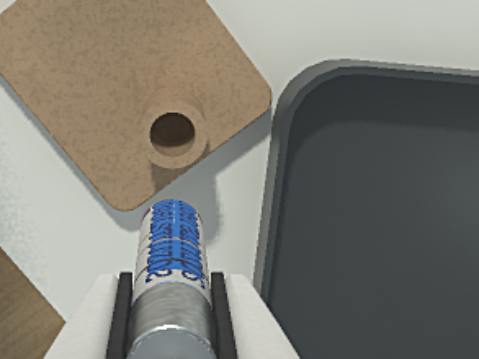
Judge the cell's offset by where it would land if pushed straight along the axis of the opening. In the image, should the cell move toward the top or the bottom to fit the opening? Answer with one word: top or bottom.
bottom
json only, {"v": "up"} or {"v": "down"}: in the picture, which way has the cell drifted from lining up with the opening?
{"v": "up"}
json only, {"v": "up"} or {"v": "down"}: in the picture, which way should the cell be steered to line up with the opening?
{"v": "down"}
